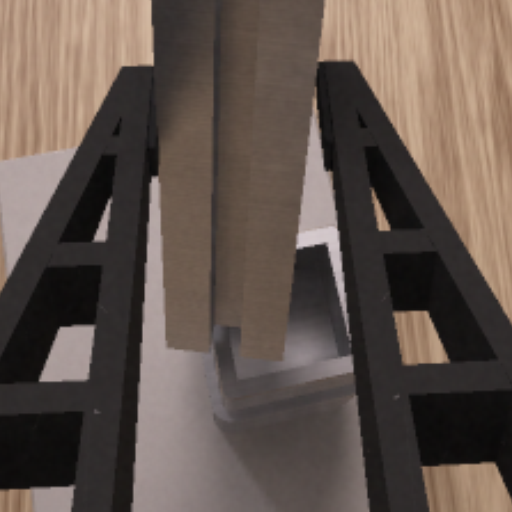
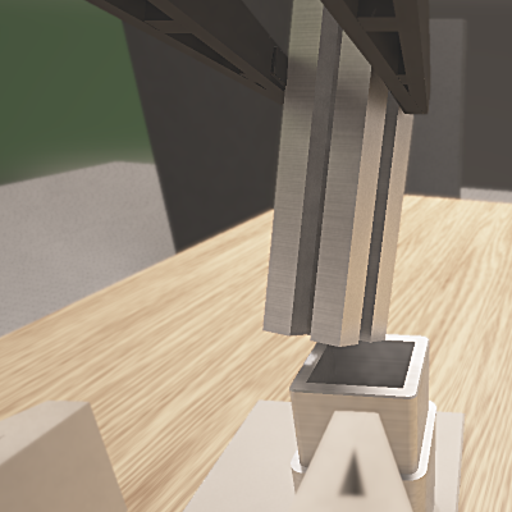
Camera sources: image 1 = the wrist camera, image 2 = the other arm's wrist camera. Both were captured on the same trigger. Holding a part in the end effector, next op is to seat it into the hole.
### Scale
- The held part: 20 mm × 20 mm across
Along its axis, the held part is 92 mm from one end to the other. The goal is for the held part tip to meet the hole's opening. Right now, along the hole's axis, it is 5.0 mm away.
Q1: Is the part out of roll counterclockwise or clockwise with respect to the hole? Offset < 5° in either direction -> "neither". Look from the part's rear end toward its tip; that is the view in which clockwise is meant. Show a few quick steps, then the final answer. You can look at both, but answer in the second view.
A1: Across its tip, its midline runs from (291, 328) to (364, 343)
Matched to the hole, that would run from (284, 329) to (369, 341)
So it's rolled about 19° clockwise
So: clockwise

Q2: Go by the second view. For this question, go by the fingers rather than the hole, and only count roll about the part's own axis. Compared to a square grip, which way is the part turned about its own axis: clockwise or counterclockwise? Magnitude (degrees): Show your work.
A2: Across its tip, its midline runs from (291, 328) to (364, 343)
Square in the fingers, that would run from (287, 328) to (367, 342)
So it's rolled about 9° clockwise
So: clockwise, 9°

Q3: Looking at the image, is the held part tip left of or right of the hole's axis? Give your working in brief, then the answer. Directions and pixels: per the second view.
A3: Tip at (326, 335), hole at (364, 360)
Gap along the axis ≈ 5.0 mm
Pushed straight in, it lands at (328, 354)
Its miss has a component of 35.6 px left
Scale that way ≈ 4.36 px/mm
Offset = 35.6 / 4.36 = 8.2 mm
So: left

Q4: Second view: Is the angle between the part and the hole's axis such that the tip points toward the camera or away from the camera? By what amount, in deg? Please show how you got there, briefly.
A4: If it were straight, the part would be seen about 63° from end-on
It's seen about 81° from end-on
Its rear end leans 81 - 63 = 18° away from the camera, so its tip points toward the camera
So: toward, 18°

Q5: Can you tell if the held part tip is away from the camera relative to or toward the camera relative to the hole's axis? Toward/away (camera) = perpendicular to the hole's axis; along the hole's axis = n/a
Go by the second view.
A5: away

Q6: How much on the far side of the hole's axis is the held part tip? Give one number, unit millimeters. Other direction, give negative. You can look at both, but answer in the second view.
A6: 4.3
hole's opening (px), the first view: (283, 309)
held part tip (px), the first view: (232, 304)
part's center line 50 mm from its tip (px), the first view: (241, 115)
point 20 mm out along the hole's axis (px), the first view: (289, 288)
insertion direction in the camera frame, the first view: [-0.08, 0.38, 0.92]
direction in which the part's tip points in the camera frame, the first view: [-0.08, 0.70, 0.71]
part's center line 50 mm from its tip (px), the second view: (351, 110)
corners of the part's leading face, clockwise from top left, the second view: (262, 330), (316, 326), (385, 340), (339, 346)
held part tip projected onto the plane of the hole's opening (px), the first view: (232, 309)
